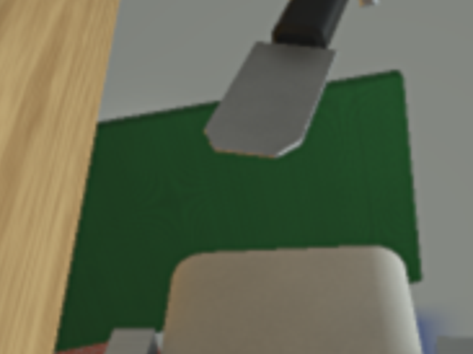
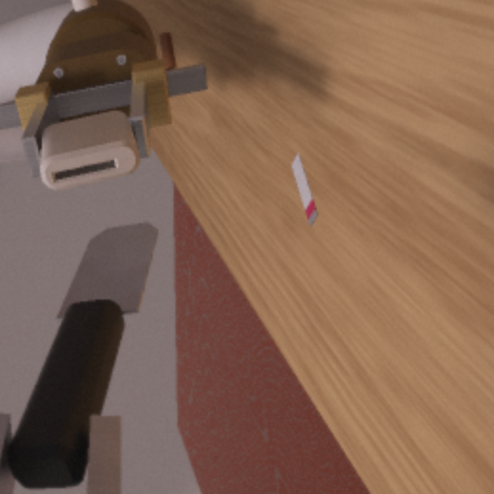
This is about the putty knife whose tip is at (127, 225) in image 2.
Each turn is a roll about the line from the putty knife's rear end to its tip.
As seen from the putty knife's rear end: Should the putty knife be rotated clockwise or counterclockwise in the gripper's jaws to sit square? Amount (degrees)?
14° clockwise

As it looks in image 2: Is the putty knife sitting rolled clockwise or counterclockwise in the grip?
counterclockwise
